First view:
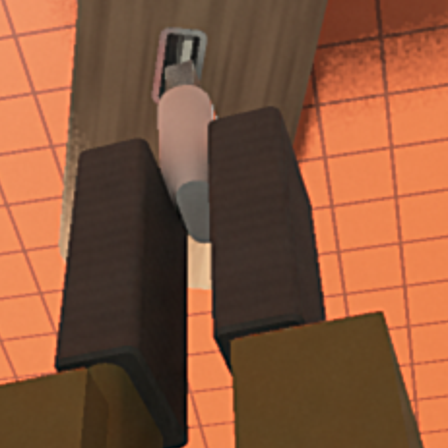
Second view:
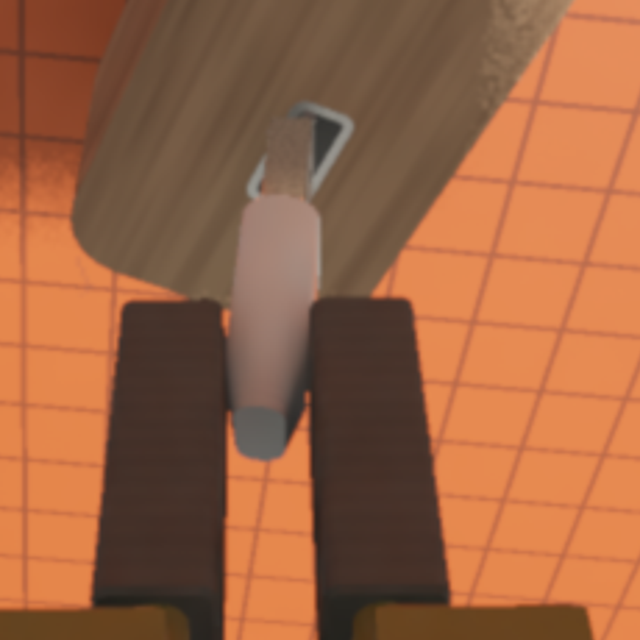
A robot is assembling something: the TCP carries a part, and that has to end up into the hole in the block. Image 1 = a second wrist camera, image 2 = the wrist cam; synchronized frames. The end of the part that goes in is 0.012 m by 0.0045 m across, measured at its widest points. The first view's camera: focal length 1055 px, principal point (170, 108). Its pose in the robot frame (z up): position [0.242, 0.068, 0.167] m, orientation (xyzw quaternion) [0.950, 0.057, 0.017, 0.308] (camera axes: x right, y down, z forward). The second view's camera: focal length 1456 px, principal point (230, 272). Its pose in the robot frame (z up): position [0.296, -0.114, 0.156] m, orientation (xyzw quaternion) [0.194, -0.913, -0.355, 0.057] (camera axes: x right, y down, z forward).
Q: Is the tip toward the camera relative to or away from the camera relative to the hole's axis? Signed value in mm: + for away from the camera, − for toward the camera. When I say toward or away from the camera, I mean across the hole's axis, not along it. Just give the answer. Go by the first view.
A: 2.9
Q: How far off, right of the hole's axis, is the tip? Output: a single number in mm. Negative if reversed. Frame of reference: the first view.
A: 1.6
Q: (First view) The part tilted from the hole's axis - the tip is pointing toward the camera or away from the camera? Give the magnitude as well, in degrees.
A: Away, 11 degrees
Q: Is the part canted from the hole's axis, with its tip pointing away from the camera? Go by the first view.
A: Yes
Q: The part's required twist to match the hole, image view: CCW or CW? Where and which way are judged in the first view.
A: CW
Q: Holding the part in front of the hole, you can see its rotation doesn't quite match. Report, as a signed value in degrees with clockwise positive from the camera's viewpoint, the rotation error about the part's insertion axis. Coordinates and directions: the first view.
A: -25 degrees
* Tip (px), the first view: (189, 96)
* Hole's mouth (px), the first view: (178, 68)
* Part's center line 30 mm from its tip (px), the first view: (199, 191)
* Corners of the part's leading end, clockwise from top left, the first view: (164, 67), (191, 58), (214, 124), (187, 132)
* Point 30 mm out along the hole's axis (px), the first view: (179, 190)
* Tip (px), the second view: (292, 155)
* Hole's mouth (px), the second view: (299, 158)
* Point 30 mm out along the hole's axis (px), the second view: (299, 349)
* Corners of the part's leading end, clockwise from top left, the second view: (270, 115), (313, 117), (312, 193), (272, 191)
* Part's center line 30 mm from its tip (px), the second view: (265, 385)
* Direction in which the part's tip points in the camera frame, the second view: [0.11, -0.78, 0.61]
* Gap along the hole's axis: 3.7 mm
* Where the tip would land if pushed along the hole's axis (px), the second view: (292, 135)
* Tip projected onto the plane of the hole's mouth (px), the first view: (189, 82)
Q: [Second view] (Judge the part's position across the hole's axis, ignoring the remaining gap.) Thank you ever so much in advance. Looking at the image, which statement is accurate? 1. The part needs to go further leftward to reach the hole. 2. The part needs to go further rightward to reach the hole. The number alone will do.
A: 2
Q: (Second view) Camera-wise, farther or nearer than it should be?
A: Nearer
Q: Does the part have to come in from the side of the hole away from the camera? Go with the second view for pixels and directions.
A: No
